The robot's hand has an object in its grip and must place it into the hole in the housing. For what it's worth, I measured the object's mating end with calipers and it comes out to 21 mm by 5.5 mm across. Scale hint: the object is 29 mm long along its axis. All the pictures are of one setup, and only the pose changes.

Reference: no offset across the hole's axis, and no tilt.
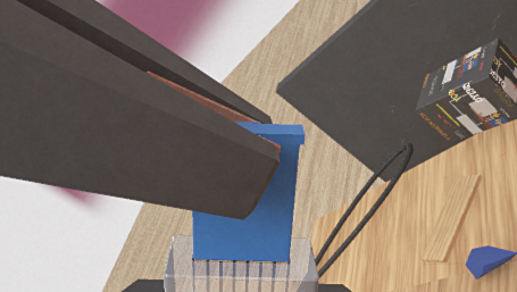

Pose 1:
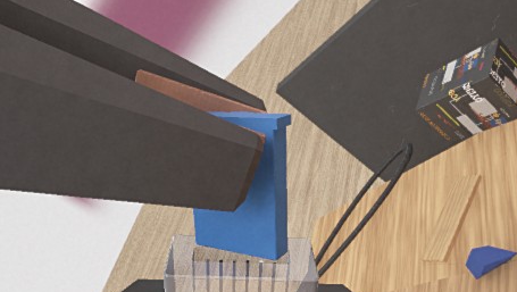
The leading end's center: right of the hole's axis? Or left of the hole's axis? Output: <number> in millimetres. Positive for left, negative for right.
0.2

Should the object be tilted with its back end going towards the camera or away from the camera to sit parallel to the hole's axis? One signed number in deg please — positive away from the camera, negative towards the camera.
-9.2

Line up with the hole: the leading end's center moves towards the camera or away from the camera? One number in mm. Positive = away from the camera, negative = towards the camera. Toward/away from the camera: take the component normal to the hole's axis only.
0.1
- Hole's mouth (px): x=241, y=255

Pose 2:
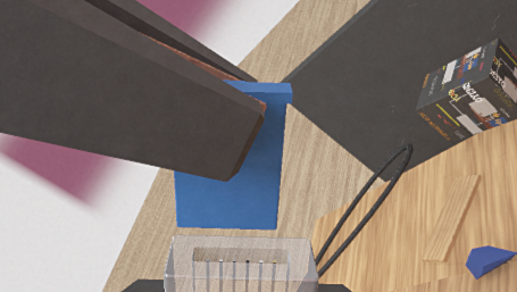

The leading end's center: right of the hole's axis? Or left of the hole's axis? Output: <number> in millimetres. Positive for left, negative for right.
3.3

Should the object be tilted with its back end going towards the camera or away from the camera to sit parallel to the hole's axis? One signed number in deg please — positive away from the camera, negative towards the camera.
2.9

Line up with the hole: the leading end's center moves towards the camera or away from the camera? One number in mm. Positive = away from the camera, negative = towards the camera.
0.6
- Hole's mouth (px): x=241, y=255

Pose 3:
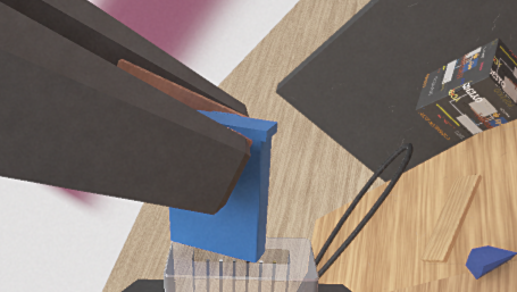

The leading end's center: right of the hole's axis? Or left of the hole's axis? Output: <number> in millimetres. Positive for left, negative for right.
5.4

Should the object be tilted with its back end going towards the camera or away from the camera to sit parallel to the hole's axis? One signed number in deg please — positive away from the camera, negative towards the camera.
0.0

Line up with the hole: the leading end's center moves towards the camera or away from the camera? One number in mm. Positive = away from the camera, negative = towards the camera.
-0.3
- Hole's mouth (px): x=241, y=255

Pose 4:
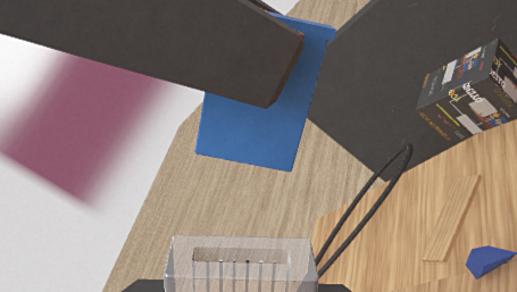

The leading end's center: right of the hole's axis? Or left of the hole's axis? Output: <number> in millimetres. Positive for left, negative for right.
0.2

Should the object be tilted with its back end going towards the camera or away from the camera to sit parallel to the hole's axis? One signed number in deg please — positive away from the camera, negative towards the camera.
-1.0

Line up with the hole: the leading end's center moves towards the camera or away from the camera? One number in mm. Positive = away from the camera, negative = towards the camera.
-7.2
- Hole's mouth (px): x=241, y=255

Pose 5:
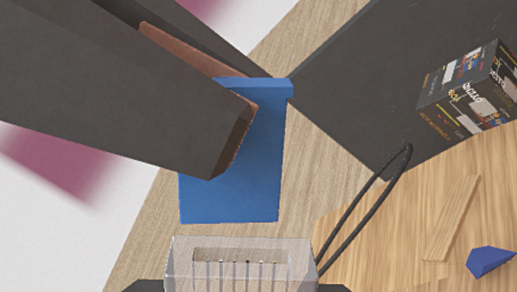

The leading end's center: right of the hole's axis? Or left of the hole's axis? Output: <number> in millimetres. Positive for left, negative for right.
3.0

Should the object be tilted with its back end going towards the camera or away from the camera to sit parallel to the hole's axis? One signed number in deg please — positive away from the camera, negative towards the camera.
2.4

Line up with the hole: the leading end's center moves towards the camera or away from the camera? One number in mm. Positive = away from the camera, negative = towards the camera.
-1.5
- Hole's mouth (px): x=241, y=255

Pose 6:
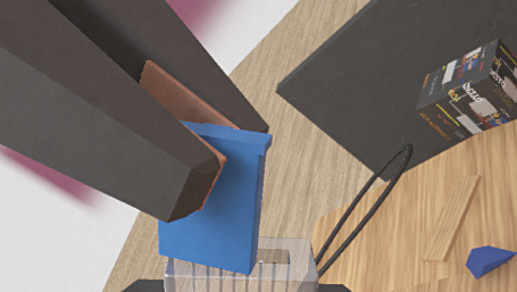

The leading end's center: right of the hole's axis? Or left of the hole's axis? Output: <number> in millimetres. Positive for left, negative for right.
7.5

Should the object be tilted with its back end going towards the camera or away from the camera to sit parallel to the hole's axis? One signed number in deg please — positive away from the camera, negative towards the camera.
0.6

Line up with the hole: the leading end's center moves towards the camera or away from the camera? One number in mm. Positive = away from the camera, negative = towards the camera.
2.5
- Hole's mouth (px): x=241, y=255

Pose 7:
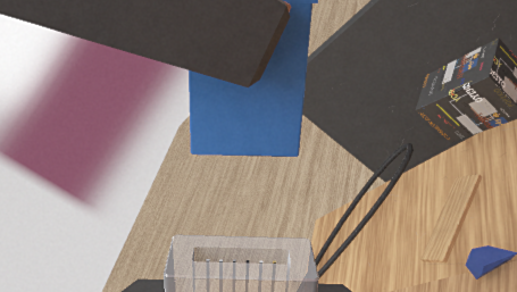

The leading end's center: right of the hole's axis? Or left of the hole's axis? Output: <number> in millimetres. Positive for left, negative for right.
0.0

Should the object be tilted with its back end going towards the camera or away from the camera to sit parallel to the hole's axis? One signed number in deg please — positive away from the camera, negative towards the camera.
0.0

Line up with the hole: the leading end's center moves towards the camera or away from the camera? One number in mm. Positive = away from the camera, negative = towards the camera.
0.0
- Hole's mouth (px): x=241, y=255
